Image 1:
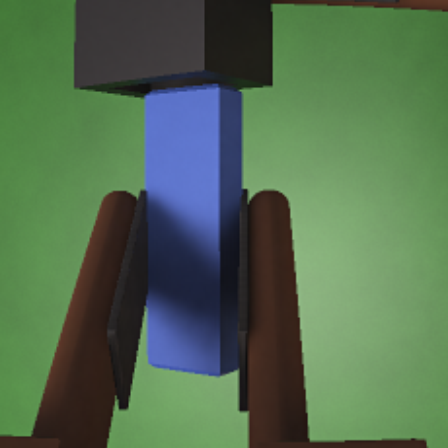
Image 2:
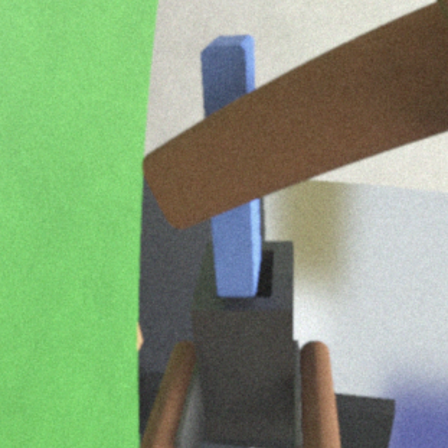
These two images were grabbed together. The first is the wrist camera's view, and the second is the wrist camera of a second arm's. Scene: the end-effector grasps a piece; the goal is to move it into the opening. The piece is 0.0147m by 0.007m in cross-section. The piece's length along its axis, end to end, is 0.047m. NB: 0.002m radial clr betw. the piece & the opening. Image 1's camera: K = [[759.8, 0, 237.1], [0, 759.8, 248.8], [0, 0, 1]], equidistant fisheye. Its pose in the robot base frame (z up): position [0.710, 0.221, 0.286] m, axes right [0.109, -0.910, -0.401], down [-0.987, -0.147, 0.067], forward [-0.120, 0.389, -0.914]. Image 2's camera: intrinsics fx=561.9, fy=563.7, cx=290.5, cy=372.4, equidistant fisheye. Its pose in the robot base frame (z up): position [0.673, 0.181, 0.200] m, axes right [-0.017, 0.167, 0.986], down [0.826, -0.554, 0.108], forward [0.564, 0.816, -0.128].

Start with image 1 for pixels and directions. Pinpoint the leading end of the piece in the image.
(193, 89)
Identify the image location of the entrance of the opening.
(172, 86)
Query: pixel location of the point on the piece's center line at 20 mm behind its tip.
(193, 209)
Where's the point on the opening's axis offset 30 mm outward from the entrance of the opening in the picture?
(173, 265)
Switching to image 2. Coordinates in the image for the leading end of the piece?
(240, 278)
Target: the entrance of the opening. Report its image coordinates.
(246, 272)
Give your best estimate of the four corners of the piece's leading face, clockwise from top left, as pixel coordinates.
(231, 262), (256, 262), (250, 297), (223, 296)
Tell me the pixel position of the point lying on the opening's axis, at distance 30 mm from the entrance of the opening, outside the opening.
(239, 131)
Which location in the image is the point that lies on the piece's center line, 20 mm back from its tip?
(235, 185)
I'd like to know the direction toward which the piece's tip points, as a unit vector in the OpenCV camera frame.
[0.00, 0.75, 0.66]
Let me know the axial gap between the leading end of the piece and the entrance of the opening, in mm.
0.7
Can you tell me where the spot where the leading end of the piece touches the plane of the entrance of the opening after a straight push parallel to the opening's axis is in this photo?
(240, 281)
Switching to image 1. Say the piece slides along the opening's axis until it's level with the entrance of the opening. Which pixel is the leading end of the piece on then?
(193, 84)
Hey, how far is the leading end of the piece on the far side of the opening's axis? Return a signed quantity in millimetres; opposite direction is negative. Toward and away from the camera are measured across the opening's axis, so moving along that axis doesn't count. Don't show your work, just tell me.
-1.5
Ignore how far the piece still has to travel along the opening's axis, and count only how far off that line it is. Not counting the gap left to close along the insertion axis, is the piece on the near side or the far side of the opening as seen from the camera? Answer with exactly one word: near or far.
near
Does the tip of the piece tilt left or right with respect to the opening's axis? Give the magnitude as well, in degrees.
0 degrees
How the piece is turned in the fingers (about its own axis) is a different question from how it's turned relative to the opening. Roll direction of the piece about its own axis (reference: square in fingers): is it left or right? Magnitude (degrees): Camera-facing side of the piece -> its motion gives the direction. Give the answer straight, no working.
31 degrees left
